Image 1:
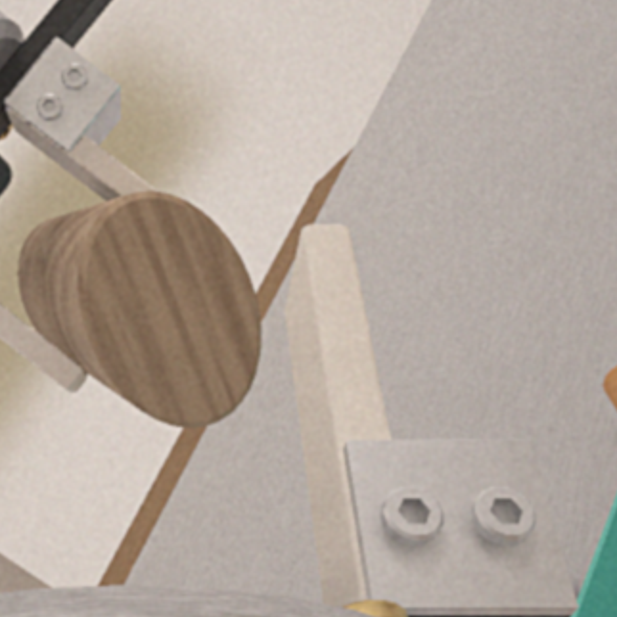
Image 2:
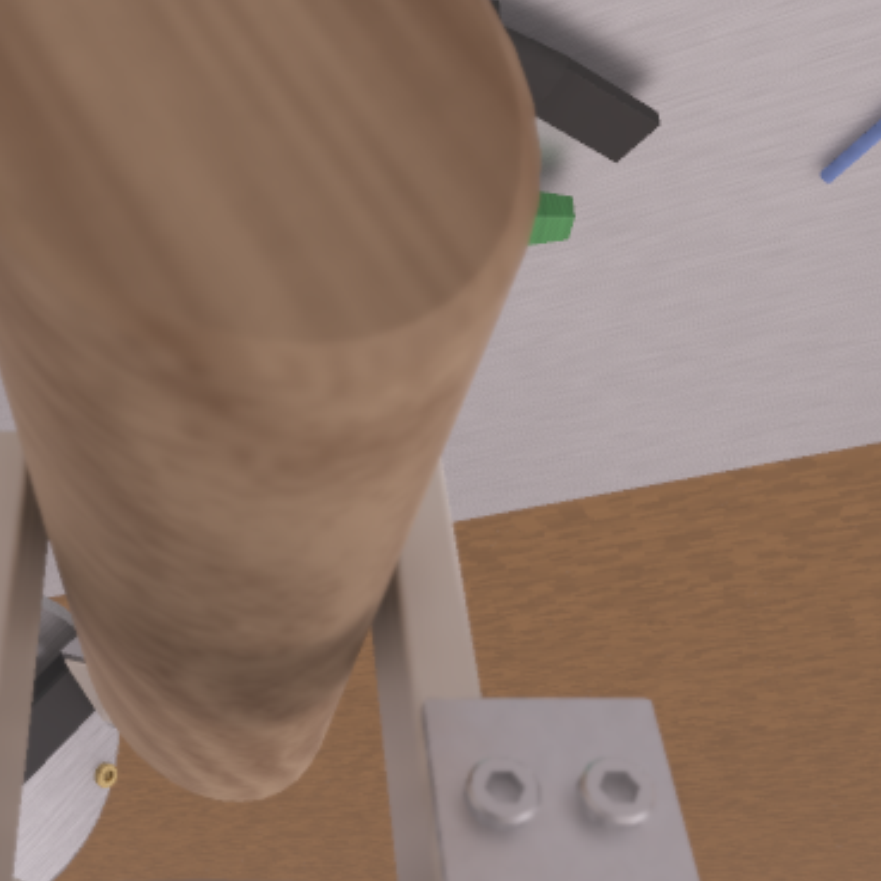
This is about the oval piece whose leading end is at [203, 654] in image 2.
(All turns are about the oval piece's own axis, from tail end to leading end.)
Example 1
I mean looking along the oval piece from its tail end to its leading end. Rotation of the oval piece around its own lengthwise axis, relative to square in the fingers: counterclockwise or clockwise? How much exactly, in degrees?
Counterclockwise, 28°
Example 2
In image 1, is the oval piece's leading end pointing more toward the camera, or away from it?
Toward
